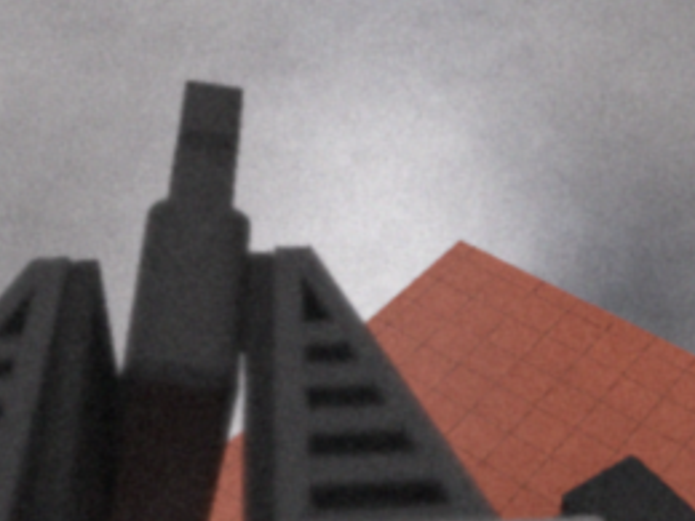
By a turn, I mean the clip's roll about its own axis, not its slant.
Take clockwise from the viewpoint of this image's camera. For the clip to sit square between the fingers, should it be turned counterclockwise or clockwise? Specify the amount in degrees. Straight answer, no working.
Counterclockwise, 12.6°
